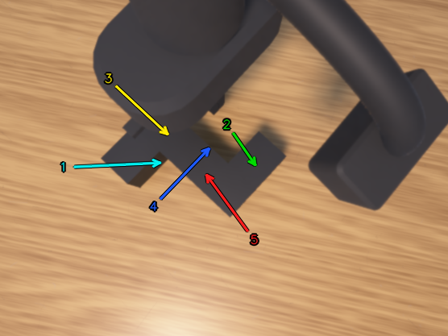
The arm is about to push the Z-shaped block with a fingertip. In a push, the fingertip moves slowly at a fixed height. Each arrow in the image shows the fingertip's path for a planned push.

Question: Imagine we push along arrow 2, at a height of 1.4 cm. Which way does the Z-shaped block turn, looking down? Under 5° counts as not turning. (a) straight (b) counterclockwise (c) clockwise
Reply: c
